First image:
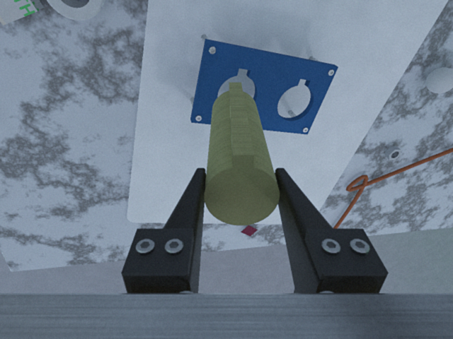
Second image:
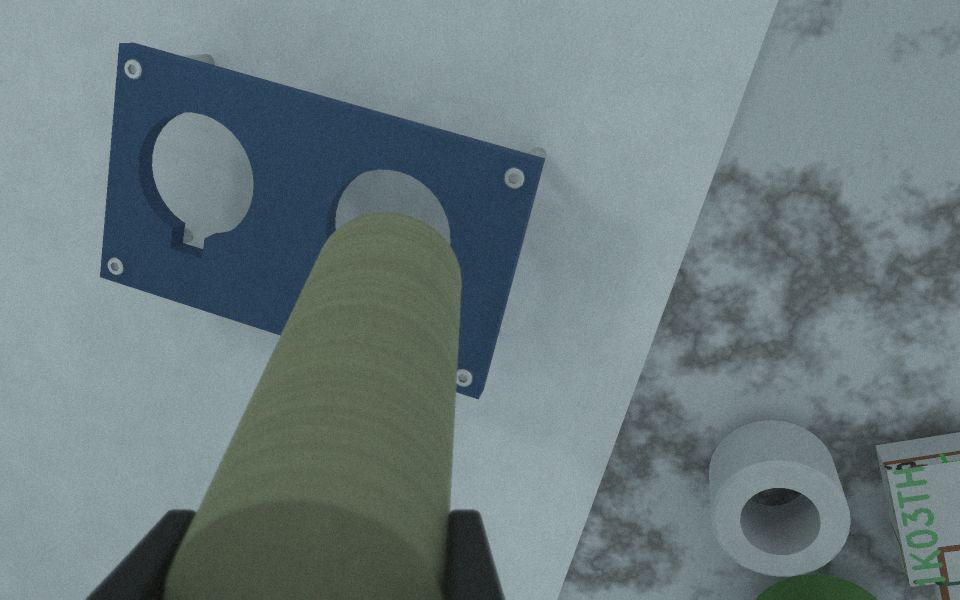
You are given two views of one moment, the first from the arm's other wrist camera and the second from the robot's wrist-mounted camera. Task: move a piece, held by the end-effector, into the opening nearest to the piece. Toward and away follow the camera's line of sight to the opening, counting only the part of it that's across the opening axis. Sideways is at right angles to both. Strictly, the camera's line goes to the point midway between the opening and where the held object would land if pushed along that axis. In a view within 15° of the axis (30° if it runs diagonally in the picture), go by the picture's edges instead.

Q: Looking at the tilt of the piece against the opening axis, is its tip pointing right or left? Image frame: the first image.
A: right
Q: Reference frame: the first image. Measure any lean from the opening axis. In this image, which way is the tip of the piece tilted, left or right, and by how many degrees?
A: Right, 8 degrees
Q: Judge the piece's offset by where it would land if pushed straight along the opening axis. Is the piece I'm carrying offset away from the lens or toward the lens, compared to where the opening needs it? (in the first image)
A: It's offset toward the lens.
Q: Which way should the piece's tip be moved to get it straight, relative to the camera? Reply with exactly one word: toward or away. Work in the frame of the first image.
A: toward
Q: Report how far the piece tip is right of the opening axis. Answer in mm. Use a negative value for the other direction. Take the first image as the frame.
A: -8.5
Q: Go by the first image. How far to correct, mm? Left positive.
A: -8.5 mm
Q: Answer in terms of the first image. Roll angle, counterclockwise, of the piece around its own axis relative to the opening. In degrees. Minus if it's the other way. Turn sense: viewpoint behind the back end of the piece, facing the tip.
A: +13
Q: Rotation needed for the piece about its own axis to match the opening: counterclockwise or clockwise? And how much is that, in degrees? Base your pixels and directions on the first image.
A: 13° clockwise
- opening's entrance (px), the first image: [237, 95]
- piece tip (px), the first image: [234, 111]
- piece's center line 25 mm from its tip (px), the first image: [235, 125]
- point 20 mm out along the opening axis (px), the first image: [244, 106]
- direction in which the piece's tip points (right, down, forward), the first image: [0.00, -0.53, 0.85]
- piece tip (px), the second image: [388, 281]
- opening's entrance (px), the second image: [387, 234]
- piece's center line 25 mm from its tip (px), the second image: [376, 329]
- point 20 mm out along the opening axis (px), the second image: [361, 253]
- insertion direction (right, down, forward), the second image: [0.22, -0.30, 0.93]
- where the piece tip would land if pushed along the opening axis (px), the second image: [427, 246]
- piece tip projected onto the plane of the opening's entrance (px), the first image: [224, 94]
